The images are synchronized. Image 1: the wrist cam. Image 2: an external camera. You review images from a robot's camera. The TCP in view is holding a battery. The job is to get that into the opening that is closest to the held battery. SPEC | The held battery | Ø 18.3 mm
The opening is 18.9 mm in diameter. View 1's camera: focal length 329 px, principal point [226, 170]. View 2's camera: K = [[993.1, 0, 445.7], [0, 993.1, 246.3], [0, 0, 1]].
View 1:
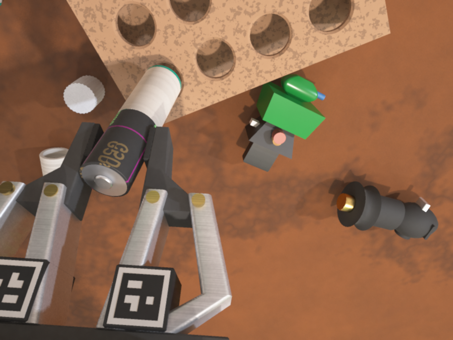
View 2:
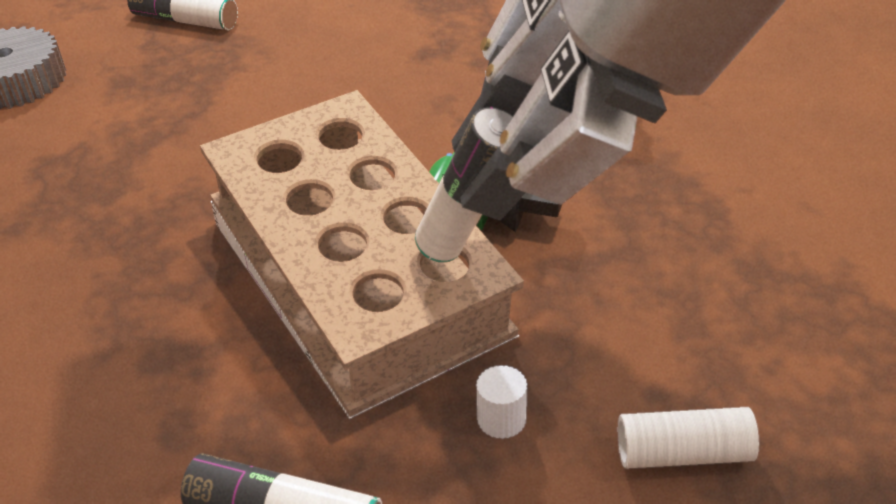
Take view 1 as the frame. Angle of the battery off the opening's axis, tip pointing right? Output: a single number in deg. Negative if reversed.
9

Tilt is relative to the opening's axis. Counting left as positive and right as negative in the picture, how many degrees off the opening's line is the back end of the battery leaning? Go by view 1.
9°

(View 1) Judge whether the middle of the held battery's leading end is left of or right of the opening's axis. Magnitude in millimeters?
right, 1.8 mm

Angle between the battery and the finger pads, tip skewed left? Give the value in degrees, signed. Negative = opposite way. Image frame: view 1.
-8

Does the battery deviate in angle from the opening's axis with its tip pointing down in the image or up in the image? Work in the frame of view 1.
up

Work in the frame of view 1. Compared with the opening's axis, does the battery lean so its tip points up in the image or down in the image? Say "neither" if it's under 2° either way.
up

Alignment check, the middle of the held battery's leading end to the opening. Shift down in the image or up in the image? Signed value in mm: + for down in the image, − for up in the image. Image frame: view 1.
2.4

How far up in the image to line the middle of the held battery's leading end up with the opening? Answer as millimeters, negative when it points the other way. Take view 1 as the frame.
-2.4
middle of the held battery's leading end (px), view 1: [163, 82]
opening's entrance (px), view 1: [163, 82]
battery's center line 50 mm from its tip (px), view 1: [121, 152]
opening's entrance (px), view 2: [444, 261]
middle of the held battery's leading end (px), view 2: [437, 242]
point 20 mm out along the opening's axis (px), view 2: [445, 224]
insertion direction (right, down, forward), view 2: [-0.02, 0.68, 0.73]
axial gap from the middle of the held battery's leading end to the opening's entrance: 8.5 mm
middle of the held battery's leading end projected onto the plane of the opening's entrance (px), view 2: [437, 258]
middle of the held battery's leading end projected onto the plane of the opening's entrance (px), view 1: [166, 77]
